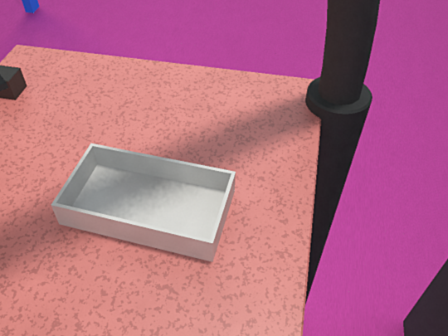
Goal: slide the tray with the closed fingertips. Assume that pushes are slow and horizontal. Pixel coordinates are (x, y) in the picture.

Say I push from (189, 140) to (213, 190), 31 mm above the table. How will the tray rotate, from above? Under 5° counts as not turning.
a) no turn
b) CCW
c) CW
c
